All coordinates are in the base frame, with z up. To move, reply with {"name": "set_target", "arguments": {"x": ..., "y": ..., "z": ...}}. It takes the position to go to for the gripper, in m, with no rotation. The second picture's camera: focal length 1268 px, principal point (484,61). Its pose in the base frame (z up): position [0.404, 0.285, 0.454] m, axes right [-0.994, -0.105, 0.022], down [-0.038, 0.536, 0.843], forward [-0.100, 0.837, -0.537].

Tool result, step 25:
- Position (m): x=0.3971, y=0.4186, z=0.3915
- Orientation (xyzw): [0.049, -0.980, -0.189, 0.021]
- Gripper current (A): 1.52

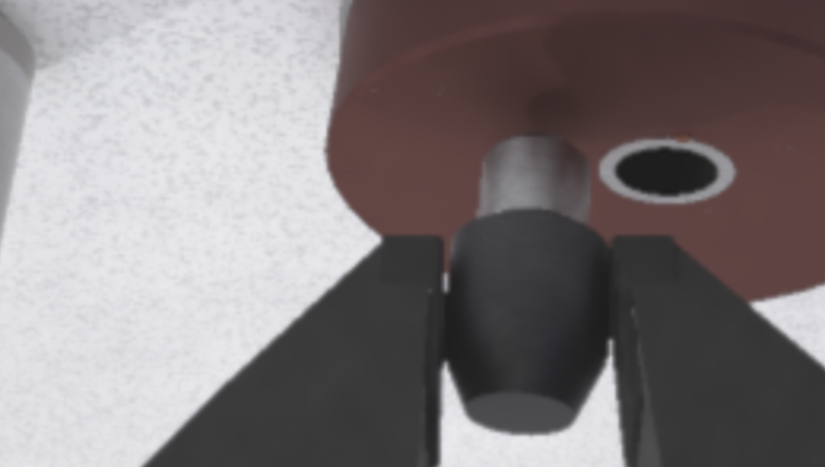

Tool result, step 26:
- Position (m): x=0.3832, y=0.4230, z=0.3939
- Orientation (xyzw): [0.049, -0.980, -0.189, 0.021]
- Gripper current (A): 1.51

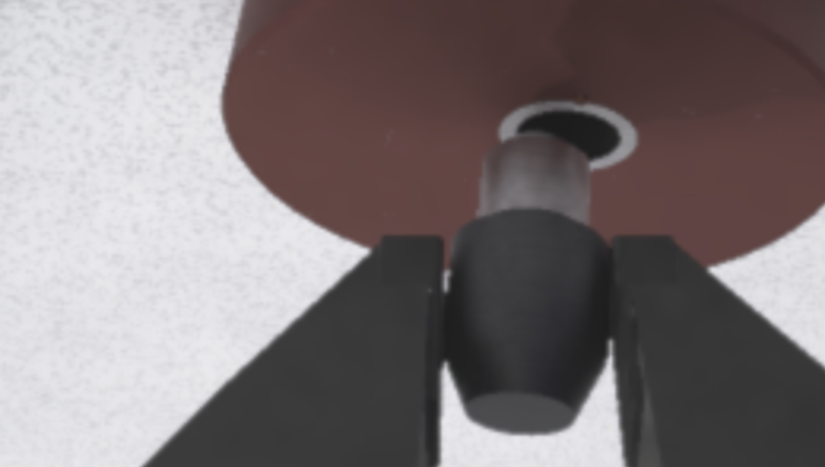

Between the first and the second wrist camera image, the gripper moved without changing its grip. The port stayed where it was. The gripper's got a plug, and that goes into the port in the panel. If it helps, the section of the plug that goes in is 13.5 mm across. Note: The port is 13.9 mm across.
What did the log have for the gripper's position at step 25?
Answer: x=0.3971, y=0.4186, z=0.3915

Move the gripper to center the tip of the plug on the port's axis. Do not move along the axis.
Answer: {"name": "set_target", "arguments": {"x": 0.3791, "y": 0.4261, "z": 0.3943}}

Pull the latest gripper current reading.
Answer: 1.51 A
